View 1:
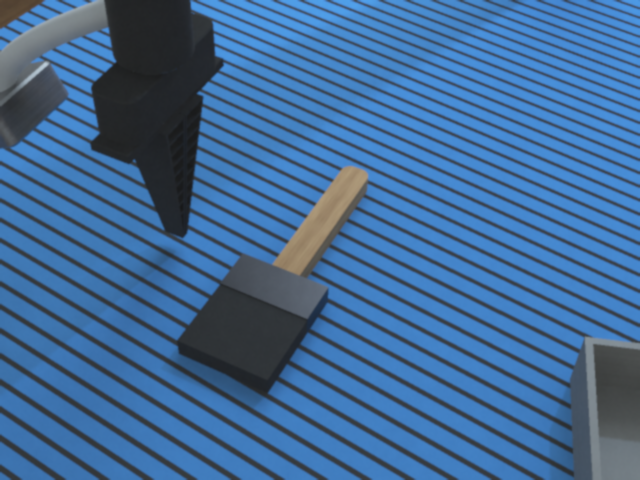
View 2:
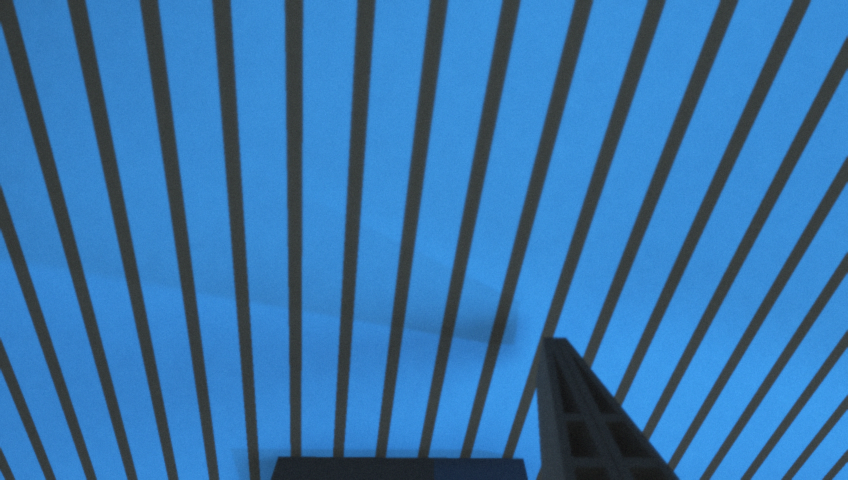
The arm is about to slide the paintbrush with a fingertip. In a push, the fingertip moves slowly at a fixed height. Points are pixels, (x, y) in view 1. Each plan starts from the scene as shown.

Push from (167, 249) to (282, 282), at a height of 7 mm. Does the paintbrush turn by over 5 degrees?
No.

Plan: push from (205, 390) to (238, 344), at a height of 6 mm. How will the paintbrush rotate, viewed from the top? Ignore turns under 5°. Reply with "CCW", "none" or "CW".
none

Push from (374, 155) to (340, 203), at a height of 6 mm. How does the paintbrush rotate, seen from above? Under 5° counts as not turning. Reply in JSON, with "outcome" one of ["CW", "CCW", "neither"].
{"outcome": "neither"}

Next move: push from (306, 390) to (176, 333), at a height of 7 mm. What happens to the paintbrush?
It slides, and turns clockwise by about 35° (seen from above).

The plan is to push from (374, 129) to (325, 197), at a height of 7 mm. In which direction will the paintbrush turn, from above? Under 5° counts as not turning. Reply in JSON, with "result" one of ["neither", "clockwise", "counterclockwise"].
{"result": "neither"}

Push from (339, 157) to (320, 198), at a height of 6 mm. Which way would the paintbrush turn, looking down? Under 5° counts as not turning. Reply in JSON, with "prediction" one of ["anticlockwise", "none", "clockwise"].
{"prediction": "none"}
